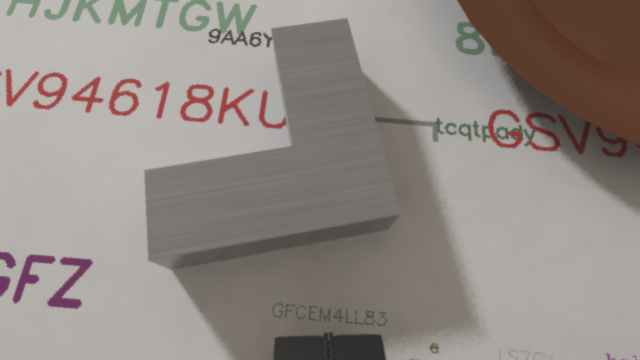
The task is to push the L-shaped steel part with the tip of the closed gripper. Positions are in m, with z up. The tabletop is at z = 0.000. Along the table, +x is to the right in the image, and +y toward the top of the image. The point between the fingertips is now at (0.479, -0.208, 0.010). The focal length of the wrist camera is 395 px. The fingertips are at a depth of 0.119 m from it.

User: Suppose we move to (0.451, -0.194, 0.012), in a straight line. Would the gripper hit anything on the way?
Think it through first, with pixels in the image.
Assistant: Path of the gripper's tip: (327, 347) to (237, 296)
Height above the table: 0.010 m to 0.012 m
Nothing is in the way.
Answer: No.

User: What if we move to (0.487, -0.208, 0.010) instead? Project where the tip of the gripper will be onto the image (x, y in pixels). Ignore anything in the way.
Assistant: (353, 347)

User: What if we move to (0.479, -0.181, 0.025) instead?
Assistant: (329, 246)

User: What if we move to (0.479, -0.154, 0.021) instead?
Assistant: (328, 166)
